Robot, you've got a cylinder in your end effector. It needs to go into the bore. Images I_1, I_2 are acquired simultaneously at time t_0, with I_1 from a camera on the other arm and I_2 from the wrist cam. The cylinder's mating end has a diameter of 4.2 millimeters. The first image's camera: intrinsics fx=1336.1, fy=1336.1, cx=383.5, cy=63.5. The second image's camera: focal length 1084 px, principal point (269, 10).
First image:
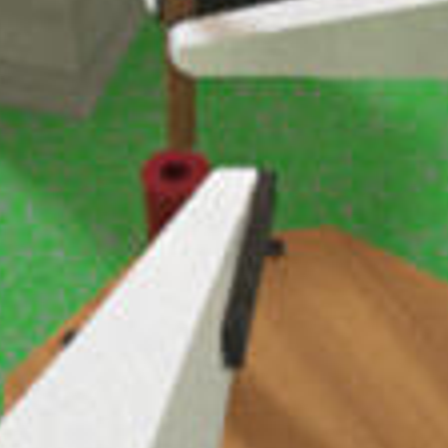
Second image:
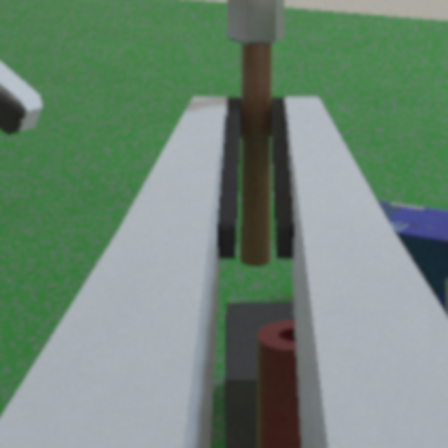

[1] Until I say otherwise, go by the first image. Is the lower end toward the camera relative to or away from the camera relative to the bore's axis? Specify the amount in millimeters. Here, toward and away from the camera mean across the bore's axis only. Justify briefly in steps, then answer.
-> The first image: lower end at (181, 140), bore at (175, 171)
The second image: lower end at (255, 260), bore at (293, 334)
Let g be the gap along the axis, d the offset away from the first image's camera, and s the offset to the right in the first image
s ≈ 1.1 mm
In the first image it looks 4.1 mm out along the axis: 0.72 g + 0.69 d = 4.1
In the second image it looks -5.3 mm across the axis (right is positive): 0.98 d - 0.18 s = -5.3
Solving: g = 10.7 mm, d = -5.2 mm
So: 5.2 mm toward

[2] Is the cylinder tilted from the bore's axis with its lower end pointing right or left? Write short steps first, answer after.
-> Lower end at (181, 140)
20 mm back along its center line: (180, 23)
If it were straight, that would be at (172, 25)
The difference has a component of 8.2 px right
At about 7.94 px/mm, that's 8.2 / 7.94 = 1.0 mm
Its top leans asin(1.0 / 20) = 3° that way, so its lower end points left
So: left
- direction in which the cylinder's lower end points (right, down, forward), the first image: [-0.08, 0.79, 0.61]
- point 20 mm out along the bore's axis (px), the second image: (294, 194)
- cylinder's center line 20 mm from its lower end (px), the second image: (255, 119)
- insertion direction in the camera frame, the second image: [0.00, 0.99, 0.12]
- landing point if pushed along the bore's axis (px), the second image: (255, 334)
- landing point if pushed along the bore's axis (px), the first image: (185, 196)

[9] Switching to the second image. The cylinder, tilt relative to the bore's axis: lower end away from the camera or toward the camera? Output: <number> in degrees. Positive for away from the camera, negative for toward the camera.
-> 3

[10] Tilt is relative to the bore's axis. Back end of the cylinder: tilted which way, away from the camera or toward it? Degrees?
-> Toward the camera, 3°
